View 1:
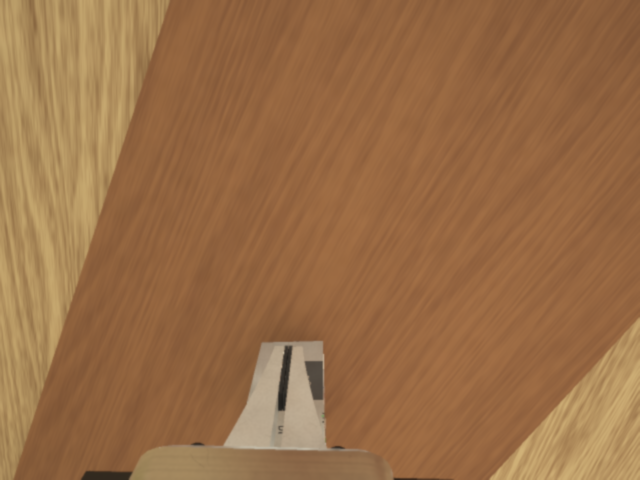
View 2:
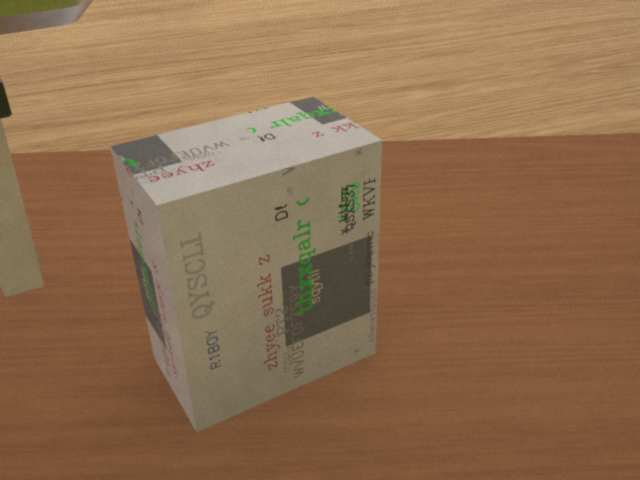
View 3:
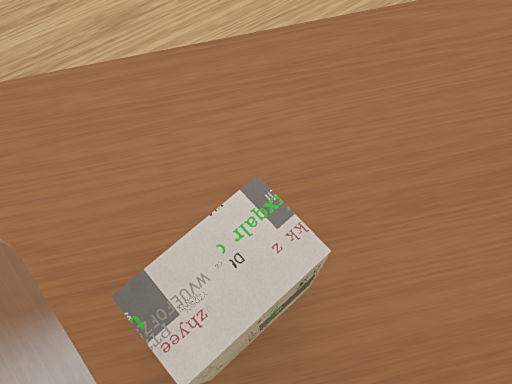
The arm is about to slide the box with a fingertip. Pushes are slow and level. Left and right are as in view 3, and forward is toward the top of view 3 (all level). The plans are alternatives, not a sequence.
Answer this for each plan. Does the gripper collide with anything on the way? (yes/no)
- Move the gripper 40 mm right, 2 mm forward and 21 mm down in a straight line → yes
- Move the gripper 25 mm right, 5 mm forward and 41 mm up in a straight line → no
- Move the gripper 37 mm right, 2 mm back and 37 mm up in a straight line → no
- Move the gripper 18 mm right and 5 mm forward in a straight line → no
